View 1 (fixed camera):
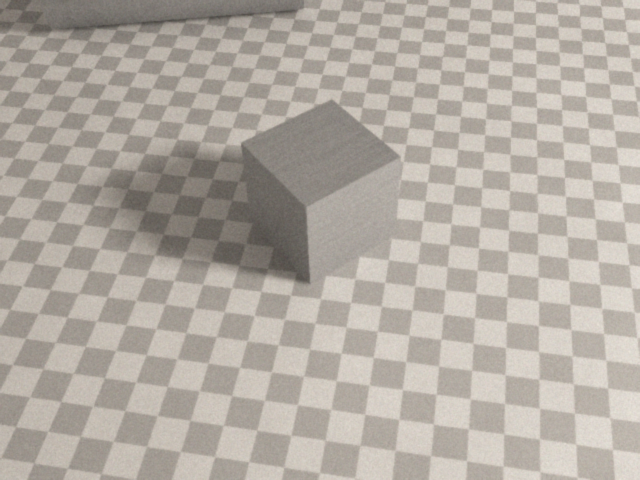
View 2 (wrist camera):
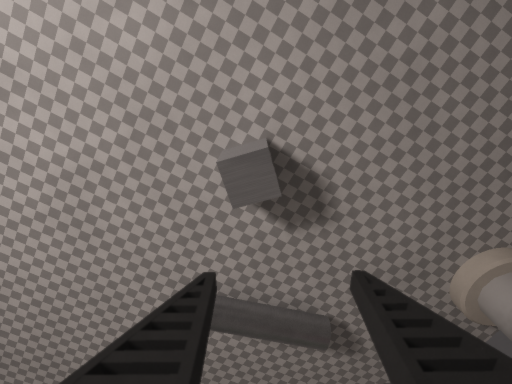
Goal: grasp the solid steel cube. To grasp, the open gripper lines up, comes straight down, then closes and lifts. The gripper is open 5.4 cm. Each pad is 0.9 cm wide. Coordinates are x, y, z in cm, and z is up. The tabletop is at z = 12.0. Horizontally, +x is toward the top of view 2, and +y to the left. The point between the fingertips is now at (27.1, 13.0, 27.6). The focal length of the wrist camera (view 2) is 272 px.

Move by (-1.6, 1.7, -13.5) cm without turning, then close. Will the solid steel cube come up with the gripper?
No.

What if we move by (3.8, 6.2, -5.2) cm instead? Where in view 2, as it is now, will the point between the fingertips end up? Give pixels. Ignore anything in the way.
(160, 157)

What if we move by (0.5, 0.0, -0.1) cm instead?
(283, 269)
